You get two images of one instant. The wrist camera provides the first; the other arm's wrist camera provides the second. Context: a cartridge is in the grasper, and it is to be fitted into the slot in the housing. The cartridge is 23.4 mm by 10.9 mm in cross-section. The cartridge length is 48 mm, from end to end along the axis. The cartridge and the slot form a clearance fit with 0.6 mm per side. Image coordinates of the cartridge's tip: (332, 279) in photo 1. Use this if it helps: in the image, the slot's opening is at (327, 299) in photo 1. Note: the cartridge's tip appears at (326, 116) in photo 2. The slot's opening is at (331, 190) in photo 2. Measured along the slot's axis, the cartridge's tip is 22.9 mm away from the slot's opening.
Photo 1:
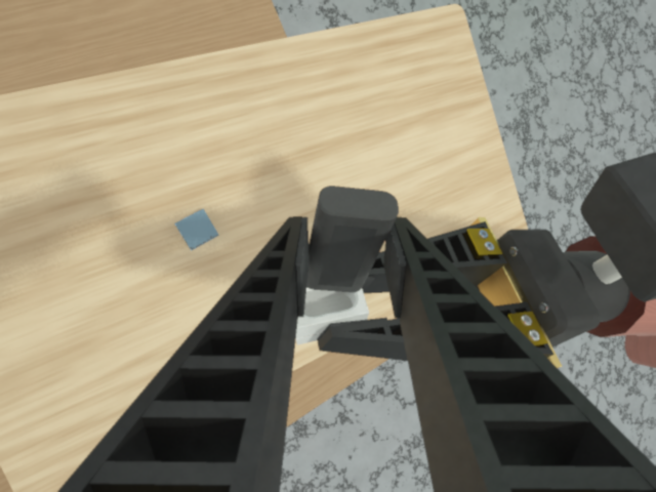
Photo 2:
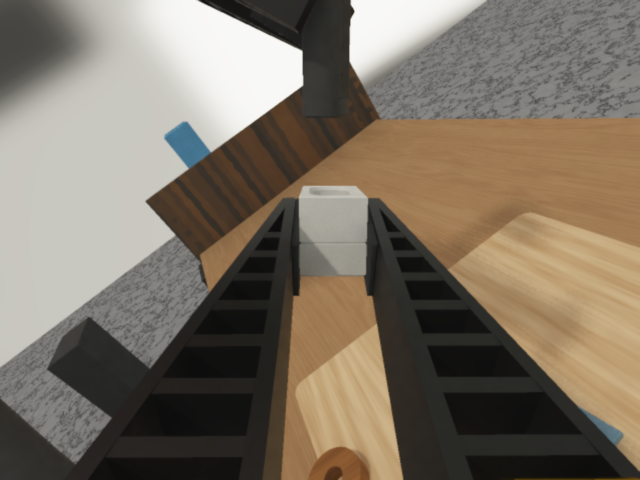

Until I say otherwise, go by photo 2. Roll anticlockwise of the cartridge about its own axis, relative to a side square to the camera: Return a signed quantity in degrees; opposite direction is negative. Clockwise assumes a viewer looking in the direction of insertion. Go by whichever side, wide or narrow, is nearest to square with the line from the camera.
-13
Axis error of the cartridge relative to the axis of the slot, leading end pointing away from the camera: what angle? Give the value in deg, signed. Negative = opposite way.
+7
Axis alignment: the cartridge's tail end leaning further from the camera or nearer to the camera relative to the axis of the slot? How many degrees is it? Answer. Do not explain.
nearer, 7 degrees
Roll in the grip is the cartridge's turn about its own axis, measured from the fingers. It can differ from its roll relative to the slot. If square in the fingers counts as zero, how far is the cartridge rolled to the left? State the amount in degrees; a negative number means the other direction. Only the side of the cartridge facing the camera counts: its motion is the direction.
0
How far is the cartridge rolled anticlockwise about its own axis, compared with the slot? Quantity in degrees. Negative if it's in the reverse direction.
-14
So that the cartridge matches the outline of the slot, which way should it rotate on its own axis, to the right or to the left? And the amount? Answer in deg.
right, 14 degrees
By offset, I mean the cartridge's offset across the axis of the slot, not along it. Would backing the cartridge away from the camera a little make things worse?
No
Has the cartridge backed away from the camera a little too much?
No
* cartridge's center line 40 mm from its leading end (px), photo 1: (353, 218)
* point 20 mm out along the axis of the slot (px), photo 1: (329, 279)
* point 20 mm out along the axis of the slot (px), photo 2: (331, 126)
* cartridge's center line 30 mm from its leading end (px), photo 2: (327, 4)
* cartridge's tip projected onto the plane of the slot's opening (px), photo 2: (326, 190)
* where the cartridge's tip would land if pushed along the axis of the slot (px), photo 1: (330, 302)
